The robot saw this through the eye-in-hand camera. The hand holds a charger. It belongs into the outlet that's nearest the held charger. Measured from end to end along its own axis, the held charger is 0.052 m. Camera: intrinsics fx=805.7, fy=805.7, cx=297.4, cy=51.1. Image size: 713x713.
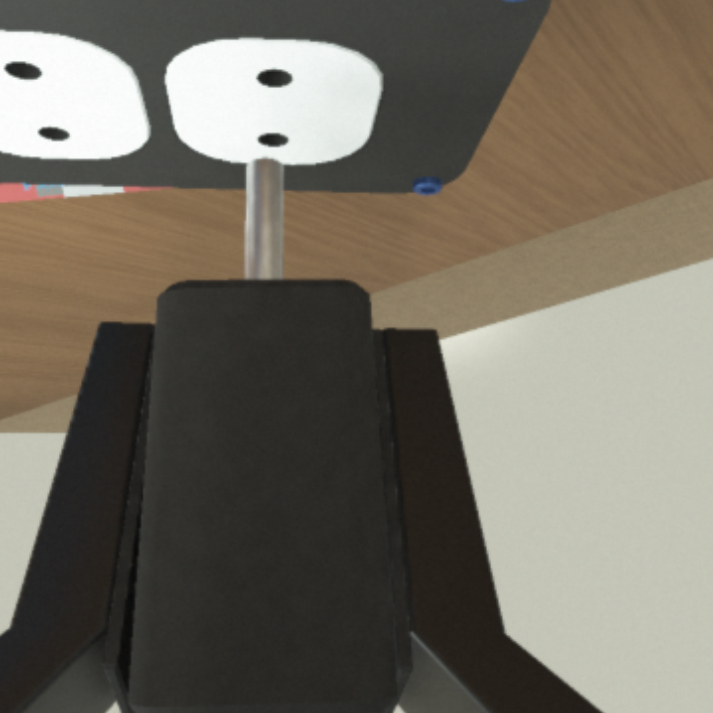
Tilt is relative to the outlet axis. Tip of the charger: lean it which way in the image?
Right
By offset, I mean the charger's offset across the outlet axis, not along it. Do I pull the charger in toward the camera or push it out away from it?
Push it out away from the camera, 3.8 mm.
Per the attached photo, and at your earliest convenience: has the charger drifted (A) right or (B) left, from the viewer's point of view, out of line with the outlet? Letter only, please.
B
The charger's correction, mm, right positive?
0.9 mm
